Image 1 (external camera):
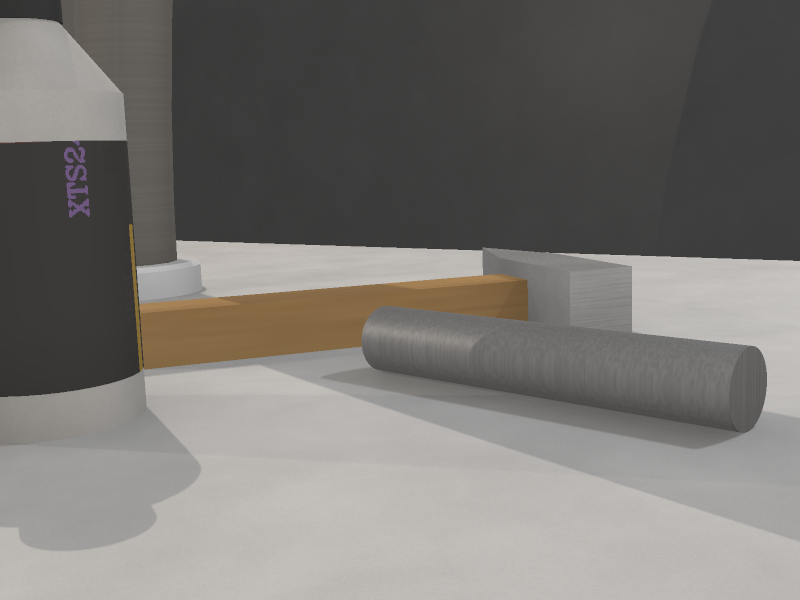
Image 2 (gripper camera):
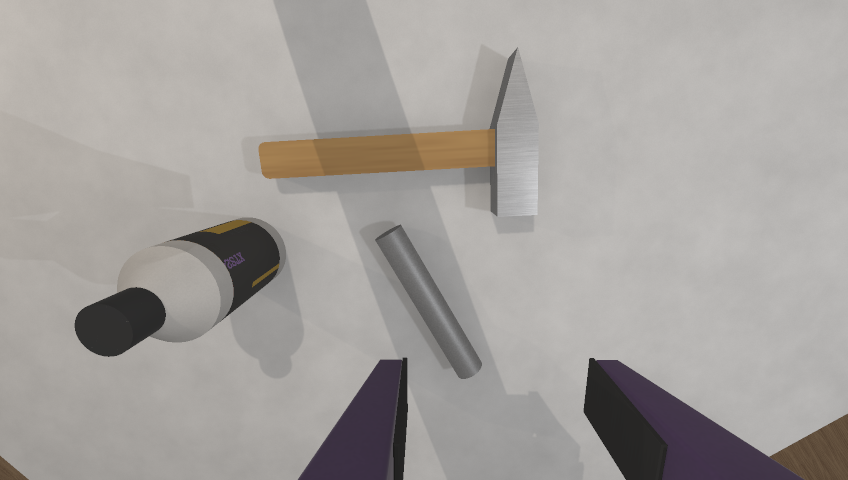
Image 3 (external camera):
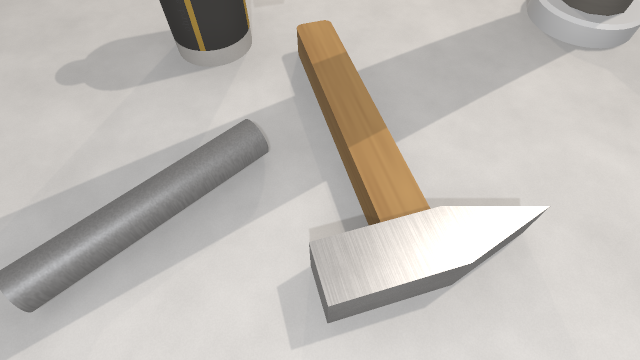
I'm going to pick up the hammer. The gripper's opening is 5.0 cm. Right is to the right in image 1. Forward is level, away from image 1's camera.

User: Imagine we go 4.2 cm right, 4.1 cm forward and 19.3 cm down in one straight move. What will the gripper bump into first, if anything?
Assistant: Nothing
